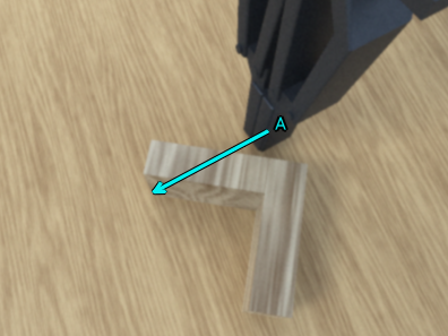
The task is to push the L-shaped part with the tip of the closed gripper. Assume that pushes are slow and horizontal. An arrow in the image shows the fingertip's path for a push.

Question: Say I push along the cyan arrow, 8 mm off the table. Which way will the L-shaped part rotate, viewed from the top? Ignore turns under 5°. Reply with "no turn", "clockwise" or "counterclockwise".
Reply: counterclockwise

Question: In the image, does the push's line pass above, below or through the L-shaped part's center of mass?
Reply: Above it

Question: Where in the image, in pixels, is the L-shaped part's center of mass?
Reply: (243, 211)

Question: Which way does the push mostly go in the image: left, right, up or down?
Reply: left

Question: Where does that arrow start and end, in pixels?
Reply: From (267, 131) to (154, 191)
